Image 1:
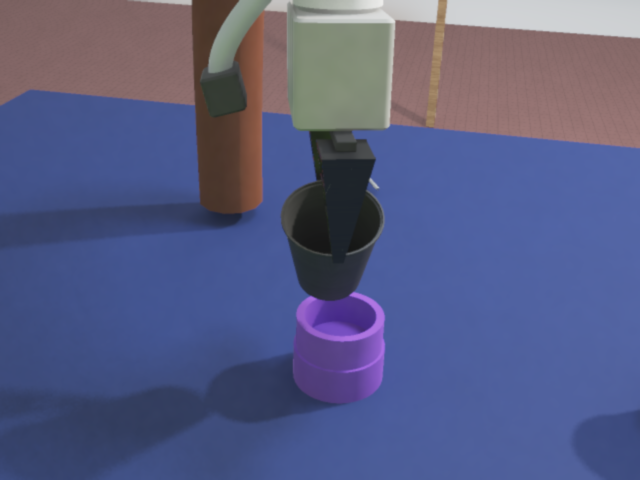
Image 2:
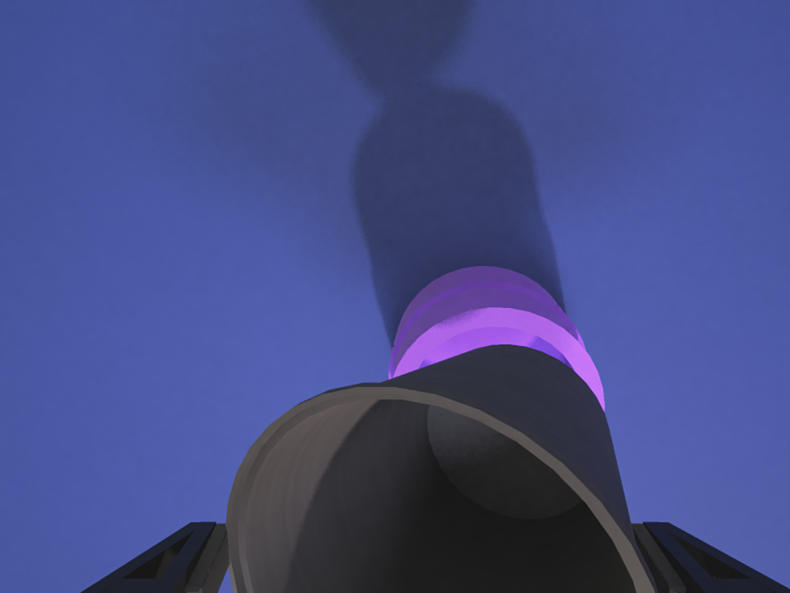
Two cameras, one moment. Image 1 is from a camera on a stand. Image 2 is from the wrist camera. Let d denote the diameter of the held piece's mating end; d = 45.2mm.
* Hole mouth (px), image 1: (340, 314)
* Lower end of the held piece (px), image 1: (328, 275)
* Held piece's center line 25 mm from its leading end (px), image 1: (330, 253)
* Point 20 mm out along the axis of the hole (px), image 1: (341, 291)
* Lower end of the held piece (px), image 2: (511, 434)
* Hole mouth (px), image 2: (494, 411)
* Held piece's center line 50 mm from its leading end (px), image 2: (441, 557)
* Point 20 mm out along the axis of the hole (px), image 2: (501, 443)
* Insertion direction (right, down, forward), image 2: [0.08, -0.23, 0.97]
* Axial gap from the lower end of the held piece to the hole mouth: 33.7 mm
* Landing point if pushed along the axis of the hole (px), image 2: (498, 381)
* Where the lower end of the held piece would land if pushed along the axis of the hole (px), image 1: (327, 314)
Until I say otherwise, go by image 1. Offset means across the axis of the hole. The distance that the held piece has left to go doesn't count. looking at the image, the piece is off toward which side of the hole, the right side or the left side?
the left side
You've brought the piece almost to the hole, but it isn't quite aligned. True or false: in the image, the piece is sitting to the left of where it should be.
True
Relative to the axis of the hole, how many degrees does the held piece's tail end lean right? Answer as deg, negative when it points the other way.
+1.2
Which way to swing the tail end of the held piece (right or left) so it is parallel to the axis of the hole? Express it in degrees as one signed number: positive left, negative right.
+1.2
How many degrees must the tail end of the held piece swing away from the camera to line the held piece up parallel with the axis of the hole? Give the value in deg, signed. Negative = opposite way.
+19.9
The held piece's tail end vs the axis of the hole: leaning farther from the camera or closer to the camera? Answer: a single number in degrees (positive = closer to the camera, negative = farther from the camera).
+19.9
